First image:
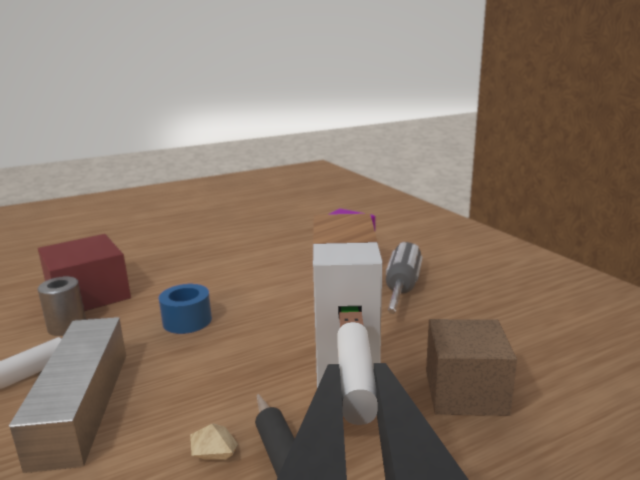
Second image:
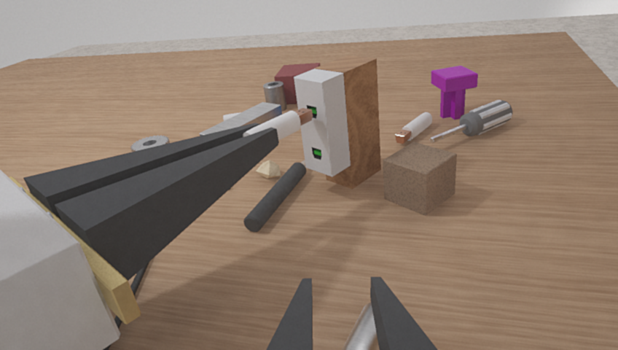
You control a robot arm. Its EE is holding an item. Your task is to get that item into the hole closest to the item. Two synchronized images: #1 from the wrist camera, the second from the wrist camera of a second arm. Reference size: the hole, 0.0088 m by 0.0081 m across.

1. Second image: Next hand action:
It's lined up and straight, so guide it straight in.
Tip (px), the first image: (350, 320)
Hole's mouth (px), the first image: (350, 315)
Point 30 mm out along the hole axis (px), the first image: (355, 361)
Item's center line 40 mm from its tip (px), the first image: (357, 388)
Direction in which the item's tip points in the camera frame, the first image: [0.00, -0.36, 0.93]
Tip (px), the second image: (308, 114)
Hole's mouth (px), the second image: (312, 111)
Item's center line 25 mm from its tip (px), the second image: (279, 127)
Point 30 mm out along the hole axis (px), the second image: (277, 128)
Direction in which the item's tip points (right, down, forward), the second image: [0.68, -0.42, 0.60]
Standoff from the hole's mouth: 4 mm
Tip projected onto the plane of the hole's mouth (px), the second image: (312, 112)
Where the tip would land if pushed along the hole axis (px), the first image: (350, 315)
